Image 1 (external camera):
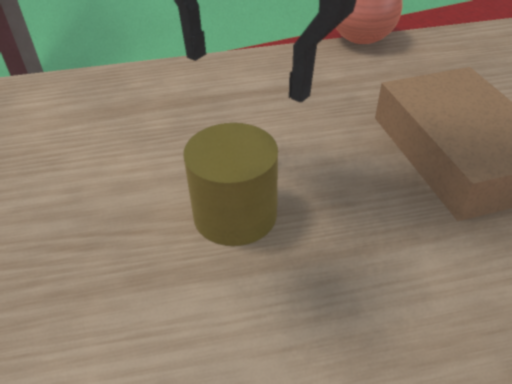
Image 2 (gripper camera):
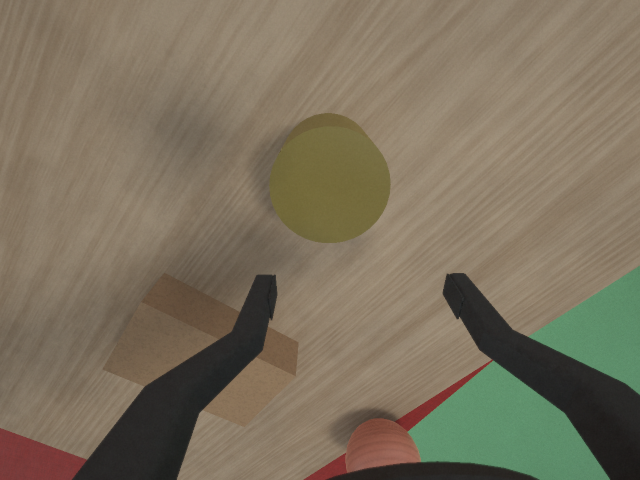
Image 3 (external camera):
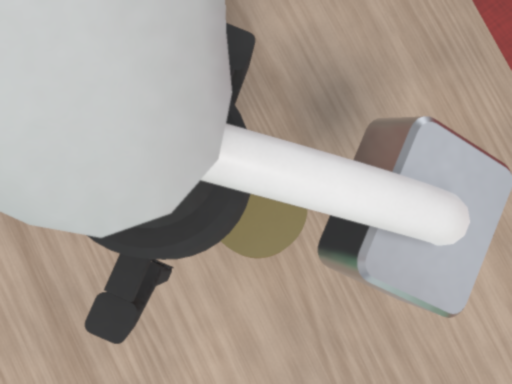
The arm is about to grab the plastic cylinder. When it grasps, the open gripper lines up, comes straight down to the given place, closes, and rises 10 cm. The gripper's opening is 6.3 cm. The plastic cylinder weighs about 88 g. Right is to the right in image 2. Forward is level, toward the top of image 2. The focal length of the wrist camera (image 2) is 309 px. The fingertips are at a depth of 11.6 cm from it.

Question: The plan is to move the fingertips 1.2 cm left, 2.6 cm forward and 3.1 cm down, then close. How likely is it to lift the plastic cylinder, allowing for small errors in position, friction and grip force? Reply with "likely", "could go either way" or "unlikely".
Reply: could go either way

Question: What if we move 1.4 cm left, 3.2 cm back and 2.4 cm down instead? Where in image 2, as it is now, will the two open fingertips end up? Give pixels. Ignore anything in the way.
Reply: [258, 308] and [386, 308]

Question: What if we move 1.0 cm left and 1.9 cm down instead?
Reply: [259, 258] and [406, 257]

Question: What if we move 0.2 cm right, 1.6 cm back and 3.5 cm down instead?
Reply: [291, 268] and [417, 267]
